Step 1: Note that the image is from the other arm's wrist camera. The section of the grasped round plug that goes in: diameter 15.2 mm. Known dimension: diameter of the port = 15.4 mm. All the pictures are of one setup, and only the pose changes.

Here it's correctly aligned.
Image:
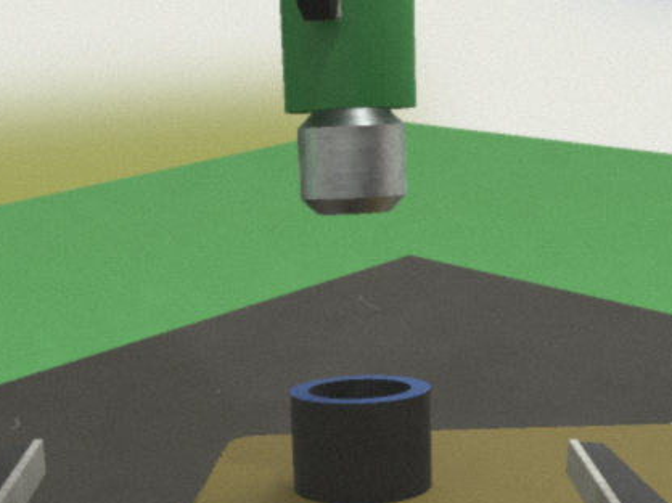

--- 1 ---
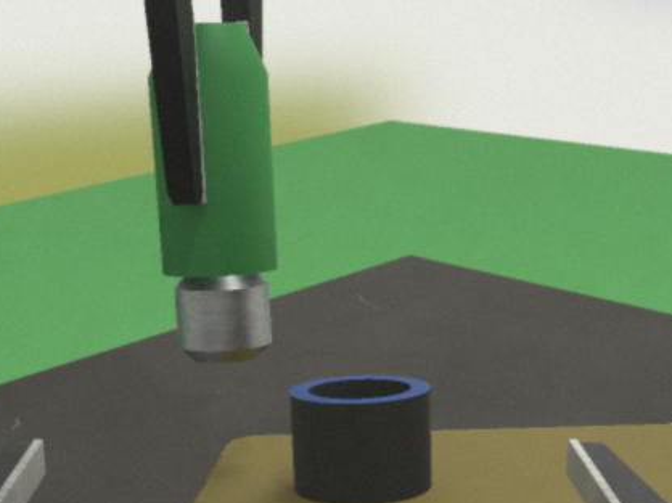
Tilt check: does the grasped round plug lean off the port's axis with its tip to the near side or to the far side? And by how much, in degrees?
0°
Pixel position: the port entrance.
[359, 388]
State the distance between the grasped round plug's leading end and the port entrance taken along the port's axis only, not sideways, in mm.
2.7 mm

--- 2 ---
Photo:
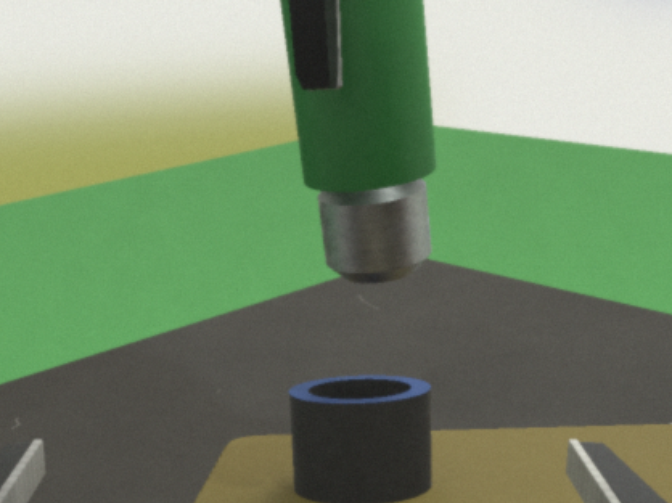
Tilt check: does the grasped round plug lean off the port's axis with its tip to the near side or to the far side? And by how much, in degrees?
far side, 12°
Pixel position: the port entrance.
[359, 388]
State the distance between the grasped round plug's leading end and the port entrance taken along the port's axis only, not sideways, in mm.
17.3 mm

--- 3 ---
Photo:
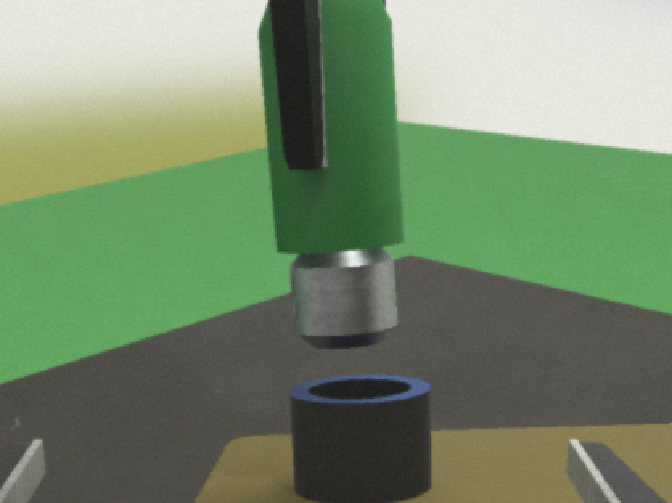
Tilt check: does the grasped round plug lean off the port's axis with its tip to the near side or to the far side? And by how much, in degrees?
0°
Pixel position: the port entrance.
[359, 388]
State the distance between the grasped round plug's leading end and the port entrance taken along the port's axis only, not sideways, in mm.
7.1 mm

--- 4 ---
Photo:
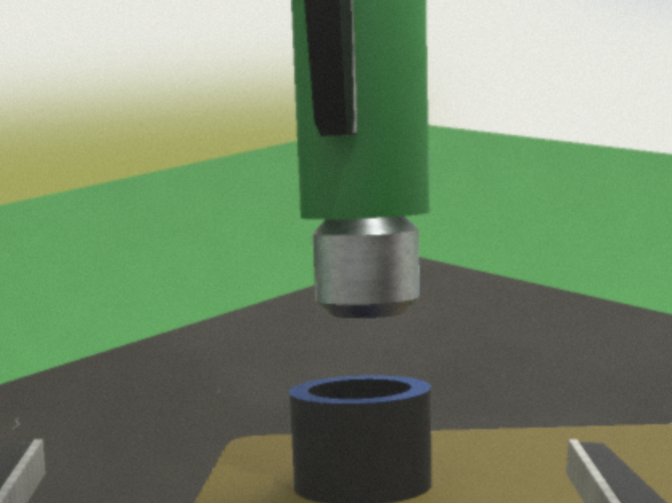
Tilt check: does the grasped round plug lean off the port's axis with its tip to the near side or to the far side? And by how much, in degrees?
0°
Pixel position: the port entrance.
[359, 388]
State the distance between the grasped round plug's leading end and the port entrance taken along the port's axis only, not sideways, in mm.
11.3 mm

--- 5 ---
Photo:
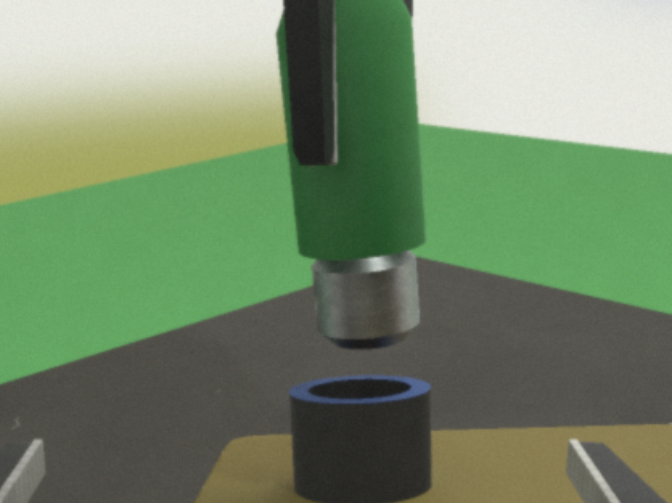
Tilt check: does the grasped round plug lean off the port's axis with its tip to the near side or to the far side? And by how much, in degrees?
far side, 7°
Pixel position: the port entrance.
[359, 388]
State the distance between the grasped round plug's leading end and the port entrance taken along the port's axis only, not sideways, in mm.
7.1 mm

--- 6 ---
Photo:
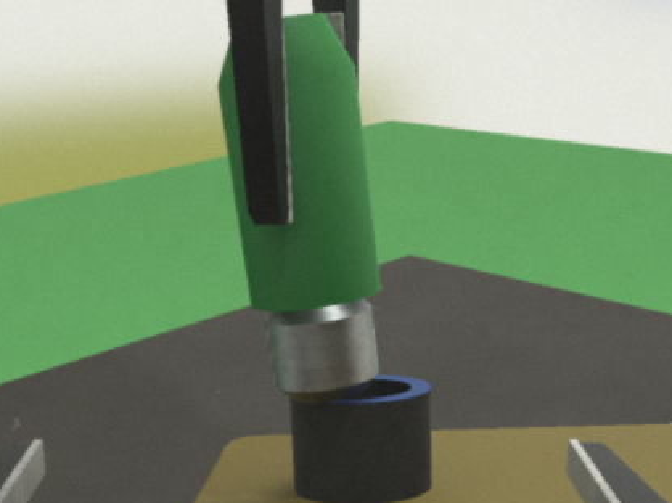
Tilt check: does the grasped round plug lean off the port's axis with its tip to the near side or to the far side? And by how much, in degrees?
far side, 3°
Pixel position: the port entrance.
[359, 388]
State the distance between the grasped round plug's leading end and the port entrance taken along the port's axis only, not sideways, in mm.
0.7 mm

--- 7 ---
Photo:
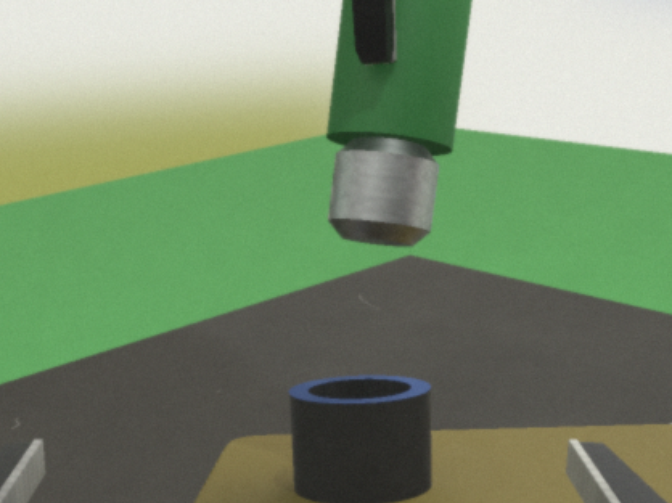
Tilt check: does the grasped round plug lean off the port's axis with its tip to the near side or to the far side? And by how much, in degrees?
near side, 8°
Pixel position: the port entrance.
[359, 388]
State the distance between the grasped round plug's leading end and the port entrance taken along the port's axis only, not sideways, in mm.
21.1 mm
